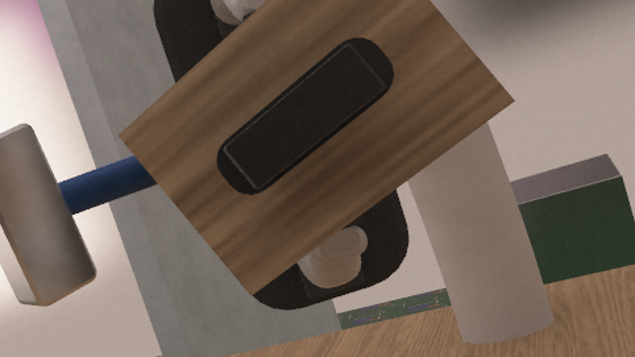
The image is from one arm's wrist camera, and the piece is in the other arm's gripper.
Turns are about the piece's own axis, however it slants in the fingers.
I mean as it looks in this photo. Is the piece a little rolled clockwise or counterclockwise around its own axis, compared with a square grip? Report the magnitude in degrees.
Counterclockwise, 20 degrees
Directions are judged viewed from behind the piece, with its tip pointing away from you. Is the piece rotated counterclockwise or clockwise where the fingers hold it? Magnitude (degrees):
Clockwise, 20 degrees
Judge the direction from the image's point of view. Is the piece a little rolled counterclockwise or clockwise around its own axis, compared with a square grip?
Counterclockwise
